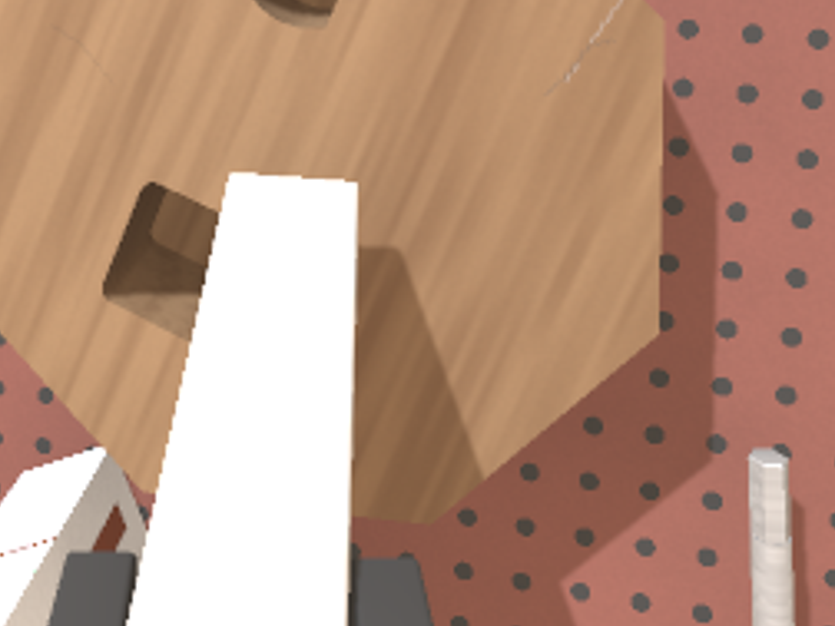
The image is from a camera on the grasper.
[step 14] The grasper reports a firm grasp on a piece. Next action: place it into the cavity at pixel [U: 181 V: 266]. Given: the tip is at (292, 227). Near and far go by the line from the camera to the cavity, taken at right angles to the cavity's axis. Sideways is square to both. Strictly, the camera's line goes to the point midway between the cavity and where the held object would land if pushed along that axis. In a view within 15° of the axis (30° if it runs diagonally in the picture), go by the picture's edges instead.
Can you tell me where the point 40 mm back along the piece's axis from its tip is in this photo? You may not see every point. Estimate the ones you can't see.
(252, 561)

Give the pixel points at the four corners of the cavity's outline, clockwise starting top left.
(145, 177), (268, 236), (217, 356), (97, 296)

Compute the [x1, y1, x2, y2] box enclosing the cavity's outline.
[97, 177, 268, 356]

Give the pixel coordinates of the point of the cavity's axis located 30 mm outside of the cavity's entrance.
(100, 382)

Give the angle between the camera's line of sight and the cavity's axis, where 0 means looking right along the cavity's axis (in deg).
25 degrees

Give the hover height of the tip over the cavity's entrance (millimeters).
6.9 mm

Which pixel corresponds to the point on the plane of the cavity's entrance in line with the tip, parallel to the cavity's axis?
(300, 209)

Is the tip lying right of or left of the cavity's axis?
Right

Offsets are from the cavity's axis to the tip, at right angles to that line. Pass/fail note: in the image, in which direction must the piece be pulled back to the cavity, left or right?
Left

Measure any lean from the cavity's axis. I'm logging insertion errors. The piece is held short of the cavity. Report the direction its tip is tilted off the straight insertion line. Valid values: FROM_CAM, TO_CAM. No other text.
TO_CAM

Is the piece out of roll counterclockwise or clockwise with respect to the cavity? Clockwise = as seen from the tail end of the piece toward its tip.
Counterclockwise

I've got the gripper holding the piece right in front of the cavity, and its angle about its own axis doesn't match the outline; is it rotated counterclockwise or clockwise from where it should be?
It's rotated 19° counterclockwise from where it should be.

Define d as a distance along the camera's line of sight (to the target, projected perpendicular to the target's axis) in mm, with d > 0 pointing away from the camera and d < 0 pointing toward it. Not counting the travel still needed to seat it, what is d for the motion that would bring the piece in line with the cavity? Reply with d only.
14.4

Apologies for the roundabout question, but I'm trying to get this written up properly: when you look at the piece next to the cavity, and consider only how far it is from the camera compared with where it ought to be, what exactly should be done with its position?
Move it farther from the camera
